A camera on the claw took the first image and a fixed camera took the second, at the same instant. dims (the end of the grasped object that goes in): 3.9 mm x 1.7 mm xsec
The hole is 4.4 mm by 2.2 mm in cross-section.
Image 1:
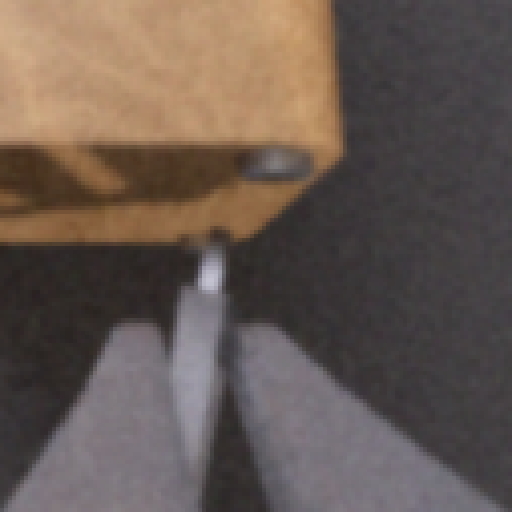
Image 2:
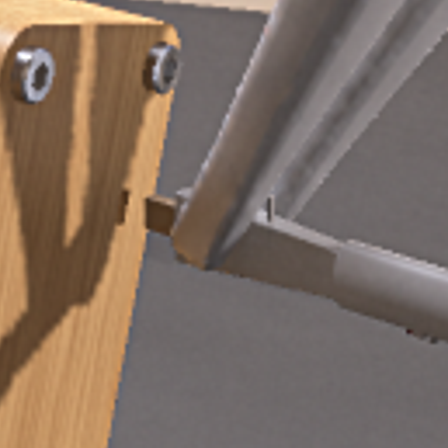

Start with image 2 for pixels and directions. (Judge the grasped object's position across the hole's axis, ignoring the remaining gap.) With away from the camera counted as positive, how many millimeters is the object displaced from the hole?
-1 mm
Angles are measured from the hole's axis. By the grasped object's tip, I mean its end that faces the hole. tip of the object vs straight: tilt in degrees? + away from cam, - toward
+13°
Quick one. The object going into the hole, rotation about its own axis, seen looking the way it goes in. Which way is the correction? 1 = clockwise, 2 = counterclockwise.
1
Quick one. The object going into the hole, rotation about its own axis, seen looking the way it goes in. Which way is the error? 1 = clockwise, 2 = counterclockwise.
2
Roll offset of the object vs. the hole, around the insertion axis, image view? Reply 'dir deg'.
ccw 14
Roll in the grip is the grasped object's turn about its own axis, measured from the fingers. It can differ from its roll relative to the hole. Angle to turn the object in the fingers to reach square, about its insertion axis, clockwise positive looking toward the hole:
+14°
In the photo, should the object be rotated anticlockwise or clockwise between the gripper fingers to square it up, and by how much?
It should be rotated 14° clockwise between the fingers.
